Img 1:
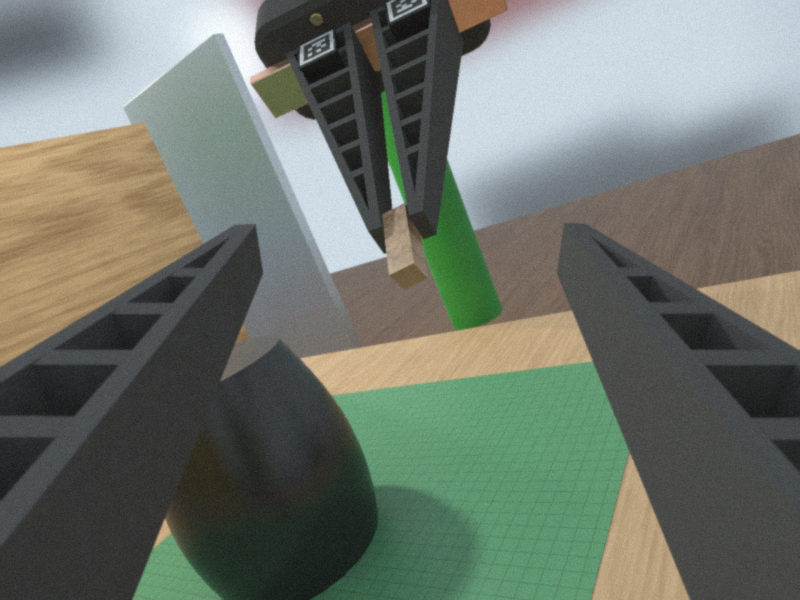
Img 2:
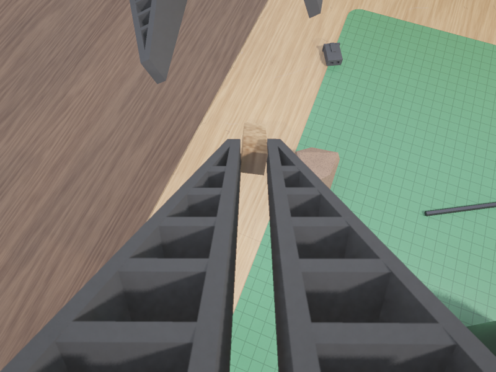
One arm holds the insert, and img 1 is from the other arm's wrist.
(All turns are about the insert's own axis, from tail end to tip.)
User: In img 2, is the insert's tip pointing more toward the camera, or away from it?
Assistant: away
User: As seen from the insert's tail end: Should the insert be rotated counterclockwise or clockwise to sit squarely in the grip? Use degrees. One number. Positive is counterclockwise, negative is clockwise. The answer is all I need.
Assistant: 8
